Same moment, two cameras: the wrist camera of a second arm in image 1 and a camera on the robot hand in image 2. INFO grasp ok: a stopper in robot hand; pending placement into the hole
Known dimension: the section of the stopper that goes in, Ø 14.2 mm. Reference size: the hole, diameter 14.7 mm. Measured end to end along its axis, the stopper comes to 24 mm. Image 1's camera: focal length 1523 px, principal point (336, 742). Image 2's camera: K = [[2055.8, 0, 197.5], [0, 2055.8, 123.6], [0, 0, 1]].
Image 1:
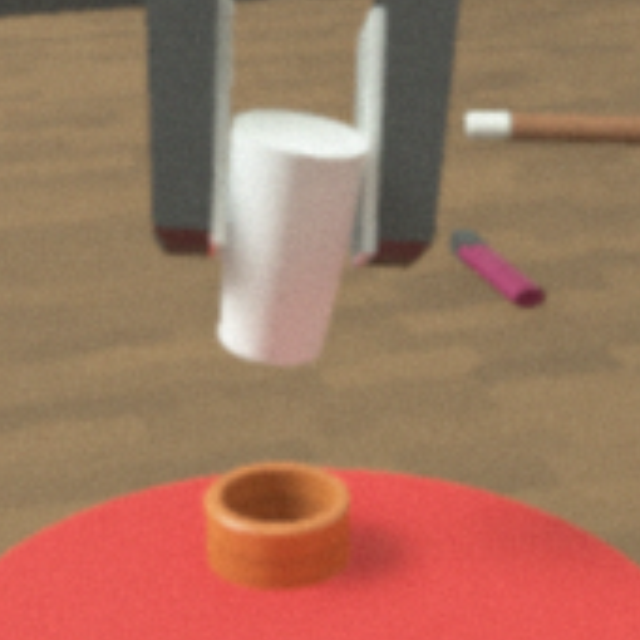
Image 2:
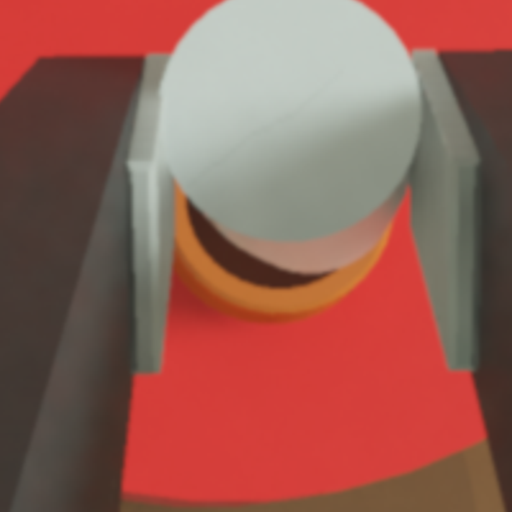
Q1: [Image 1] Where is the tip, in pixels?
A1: (270, 343)

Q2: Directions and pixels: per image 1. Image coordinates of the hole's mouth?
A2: (278, 495)

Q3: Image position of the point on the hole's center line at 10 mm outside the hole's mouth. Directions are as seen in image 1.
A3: (276, 421)

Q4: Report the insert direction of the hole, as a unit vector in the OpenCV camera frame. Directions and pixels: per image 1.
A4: [-0.01, 0.80, 0.61]

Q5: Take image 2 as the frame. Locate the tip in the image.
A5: (311, 186)

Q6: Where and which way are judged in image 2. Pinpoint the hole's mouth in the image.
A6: (278, 195)

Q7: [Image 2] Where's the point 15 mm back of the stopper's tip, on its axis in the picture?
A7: (298, 143)

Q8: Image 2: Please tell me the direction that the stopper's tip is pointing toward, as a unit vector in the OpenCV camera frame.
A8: [0.11, 0.20, 0.97]

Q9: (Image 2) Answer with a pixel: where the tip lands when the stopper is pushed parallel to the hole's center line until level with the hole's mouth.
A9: (285, 227)

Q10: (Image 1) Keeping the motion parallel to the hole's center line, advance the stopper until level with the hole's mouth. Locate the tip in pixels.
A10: (273, 485)

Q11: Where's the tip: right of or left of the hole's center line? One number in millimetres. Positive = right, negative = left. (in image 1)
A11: -0.6

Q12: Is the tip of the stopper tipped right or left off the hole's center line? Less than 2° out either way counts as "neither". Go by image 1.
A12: left

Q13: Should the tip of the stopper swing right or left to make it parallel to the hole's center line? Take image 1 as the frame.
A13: right

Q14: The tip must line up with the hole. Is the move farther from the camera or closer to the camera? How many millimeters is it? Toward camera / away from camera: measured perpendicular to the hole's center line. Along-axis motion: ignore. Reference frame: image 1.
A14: 2.5 mm closer

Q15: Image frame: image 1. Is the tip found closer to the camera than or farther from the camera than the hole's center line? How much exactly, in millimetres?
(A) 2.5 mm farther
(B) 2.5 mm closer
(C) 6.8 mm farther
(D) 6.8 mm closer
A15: A
